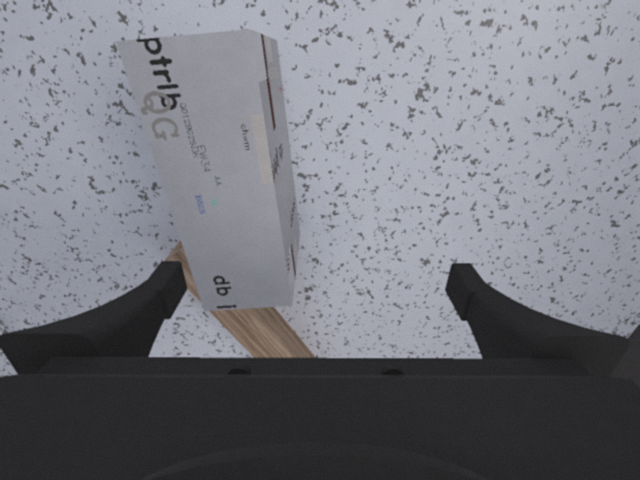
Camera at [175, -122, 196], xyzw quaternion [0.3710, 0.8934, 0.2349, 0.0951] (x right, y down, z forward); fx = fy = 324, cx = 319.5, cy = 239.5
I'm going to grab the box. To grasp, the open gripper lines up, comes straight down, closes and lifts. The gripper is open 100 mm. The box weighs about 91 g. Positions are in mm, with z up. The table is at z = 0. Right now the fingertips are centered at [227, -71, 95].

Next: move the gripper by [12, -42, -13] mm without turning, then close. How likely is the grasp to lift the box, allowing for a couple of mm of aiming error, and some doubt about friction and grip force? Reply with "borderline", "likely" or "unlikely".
unlikely
